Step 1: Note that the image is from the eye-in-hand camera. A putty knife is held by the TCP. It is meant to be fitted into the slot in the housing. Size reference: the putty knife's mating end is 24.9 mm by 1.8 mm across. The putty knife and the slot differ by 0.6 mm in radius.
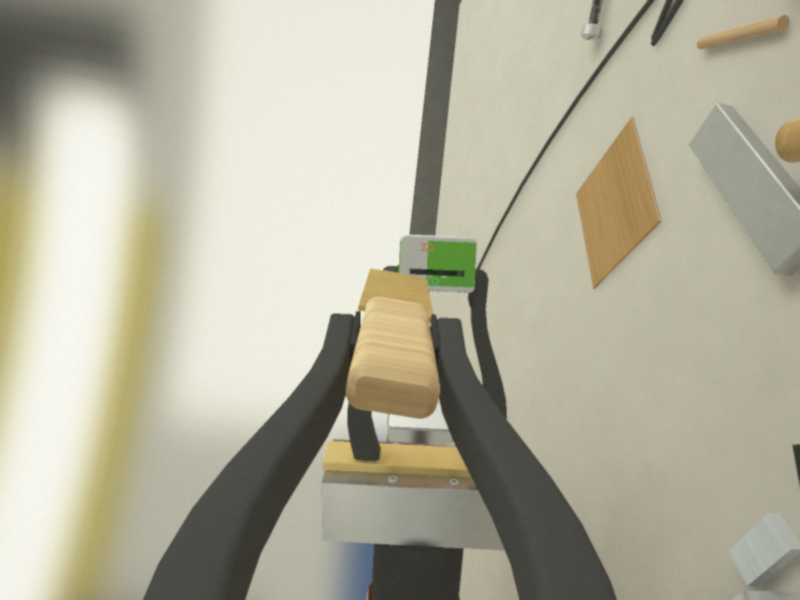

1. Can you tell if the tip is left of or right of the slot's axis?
left
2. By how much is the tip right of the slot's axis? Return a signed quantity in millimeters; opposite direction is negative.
-18.1
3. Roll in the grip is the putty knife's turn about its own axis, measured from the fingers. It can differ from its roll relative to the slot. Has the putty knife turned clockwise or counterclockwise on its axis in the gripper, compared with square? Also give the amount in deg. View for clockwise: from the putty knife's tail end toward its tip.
clockwise, 8°
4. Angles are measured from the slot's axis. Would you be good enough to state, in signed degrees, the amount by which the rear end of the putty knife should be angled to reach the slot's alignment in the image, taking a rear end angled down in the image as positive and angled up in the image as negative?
-11°
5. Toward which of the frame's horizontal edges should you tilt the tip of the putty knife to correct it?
Toward the bottom edge
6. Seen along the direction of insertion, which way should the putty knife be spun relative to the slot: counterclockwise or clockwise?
It should be spun counterclockwise.
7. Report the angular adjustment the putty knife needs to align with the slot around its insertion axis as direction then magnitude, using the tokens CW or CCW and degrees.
CCW 8
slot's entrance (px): [437, 272]
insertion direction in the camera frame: [0.02, -0.04, 1.00]
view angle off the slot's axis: 3°
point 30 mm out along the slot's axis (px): [440, 272]
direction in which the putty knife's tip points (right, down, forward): [0.00, -0.23, 0.97]
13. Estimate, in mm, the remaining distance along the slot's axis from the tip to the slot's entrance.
Unclear when looking along the axis: probably 13 to 40 mm. A side view would help.
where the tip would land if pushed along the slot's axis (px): [398, 273]
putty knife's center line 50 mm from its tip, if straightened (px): [394, 273]
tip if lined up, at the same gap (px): [438, 272]
